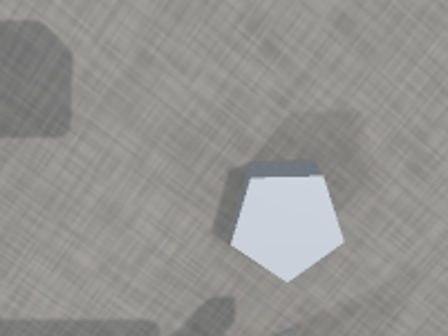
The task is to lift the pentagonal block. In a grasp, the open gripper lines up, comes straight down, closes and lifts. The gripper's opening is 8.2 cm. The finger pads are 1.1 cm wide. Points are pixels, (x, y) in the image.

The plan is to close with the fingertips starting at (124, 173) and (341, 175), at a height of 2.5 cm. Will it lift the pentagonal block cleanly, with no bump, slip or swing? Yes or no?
No
